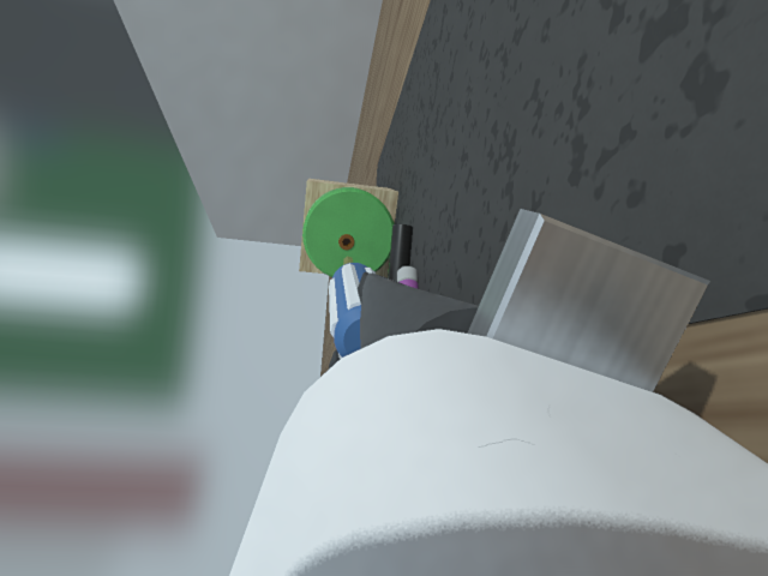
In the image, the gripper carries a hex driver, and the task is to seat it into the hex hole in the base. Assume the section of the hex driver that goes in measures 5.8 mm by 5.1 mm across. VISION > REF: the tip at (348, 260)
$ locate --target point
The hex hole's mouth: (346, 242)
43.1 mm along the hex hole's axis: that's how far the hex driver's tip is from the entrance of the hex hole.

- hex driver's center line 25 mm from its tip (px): (350, 269)
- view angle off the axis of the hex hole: 9°
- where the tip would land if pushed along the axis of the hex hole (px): (345, 248)
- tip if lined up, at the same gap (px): (349, 253)
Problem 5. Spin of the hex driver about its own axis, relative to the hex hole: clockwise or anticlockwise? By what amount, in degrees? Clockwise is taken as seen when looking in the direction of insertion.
Hard to tell from this view: probably between 31° clockwise and 2° anticlockwise. A closer look or another angle would help.
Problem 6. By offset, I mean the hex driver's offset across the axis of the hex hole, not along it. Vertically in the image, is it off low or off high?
Low
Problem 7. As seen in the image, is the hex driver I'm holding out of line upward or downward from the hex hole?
downward
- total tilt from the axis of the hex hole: 0°
